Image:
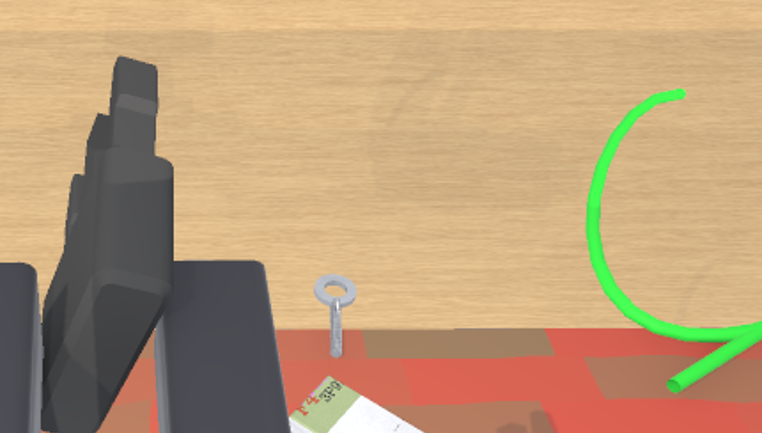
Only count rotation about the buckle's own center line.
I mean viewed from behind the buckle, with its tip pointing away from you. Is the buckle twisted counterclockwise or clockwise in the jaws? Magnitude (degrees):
clockwise, 17 degrees
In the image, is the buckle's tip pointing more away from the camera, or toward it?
away
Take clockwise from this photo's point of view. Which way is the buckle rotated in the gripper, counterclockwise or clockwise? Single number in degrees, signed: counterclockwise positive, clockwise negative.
-17
